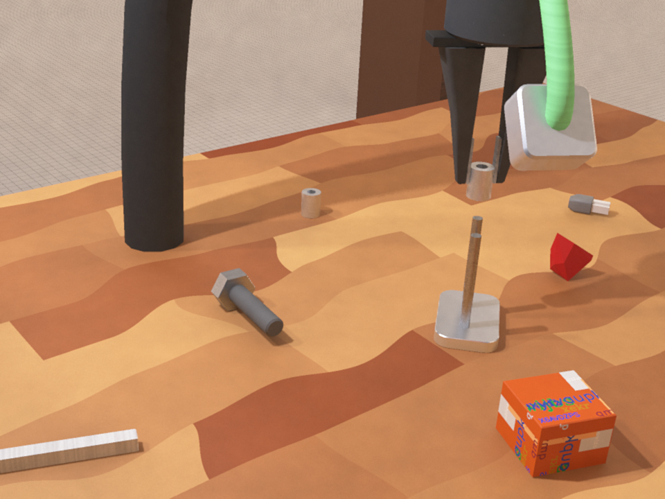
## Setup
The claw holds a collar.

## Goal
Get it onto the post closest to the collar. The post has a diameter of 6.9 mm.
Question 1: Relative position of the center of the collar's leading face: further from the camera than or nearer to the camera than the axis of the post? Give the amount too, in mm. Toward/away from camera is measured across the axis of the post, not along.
Further, 3.7 mm

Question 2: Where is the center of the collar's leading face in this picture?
(478, 196)

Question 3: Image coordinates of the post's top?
(477, 217)

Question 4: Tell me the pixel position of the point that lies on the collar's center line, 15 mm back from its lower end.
(481, 175)

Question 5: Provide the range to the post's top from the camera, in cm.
60.9 cm

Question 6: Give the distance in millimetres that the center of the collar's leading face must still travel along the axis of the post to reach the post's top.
13.8 mm

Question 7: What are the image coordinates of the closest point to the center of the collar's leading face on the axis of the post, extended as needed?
(480, 198)

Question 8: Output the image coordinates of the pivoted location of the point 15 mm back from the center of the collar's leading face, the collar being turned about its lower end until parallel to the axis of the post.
(481, 175)

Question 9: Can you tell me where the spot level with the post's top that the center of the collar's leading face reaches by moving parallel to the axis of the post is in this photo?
(475, 215)
